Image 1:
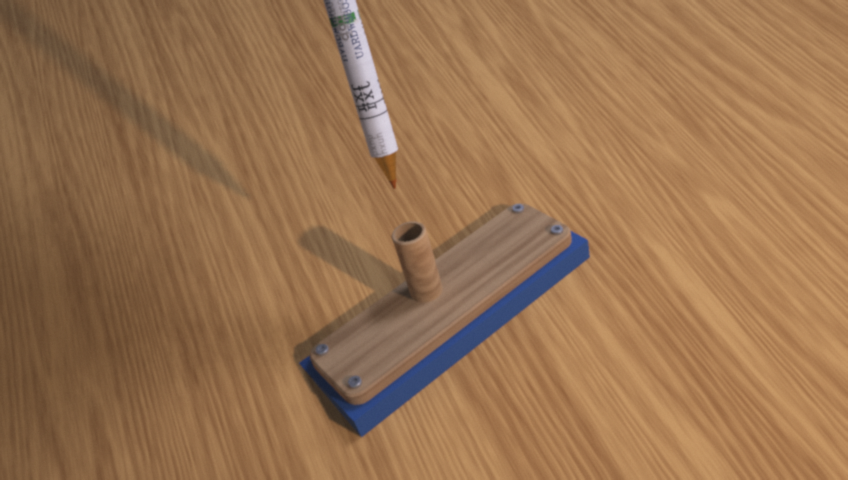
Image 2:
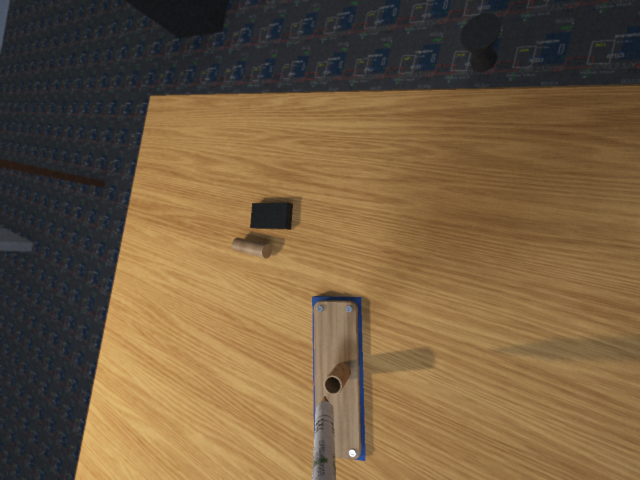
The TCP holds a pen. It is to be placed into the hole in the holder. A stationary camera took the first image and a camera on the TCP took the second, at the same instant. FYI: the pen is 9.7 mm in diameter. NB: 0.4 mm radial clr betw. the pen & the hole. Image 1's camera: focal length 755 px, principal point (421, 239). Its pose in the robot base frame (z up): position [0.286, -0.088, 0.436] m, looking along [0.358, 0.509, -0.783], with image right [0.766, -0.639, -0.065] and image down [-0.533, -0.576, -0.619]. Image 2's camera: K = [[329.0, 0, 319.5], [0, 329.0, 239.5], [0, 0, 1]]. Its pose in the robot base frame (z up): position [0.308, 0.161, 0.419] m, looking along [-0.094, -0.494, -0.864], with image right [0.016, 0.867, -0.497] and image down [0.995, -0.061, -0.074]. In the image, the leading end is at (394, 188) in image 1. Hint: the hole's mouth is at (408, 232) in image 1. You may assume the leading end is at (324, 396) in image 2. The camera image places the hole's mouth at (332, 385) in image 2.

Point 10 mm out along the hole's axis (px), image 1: (401, 211)
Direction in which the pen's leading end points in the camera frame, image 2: [0.02, -0.04, 1.00]
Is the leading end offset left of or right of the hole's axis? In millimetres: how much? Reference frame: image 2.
Right, 0.1 mm
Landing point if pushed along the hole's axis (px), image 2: (332, 385)
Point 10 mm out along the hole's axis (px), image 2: (329, 390)
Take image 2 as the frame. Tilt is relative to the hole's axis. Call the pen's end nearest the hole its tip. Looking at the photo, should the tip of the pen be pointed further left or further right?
It should be pointed further right.
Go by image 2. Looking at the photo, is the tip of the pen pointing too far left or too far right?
It's pointing too far left.
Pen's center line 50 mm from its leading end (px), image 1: (353, 46)
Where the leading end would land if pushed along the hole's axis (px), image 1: (408, 232)
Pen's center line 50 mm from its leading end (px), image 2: (324, 455)
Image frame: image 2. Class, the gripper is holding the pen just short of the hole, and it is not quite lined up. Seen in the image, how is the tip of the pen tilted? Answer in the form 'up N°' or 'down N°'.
up 7.6°
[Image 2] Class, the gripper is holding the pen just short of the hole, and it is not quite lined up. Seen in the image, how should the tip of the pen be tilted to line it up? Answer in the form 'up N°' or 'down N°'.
down 7.6°
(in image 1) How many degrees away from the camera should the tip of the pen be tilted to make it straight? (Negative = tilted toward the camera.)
16.3°
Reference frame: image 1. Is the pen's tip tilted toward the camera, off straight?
Yes.
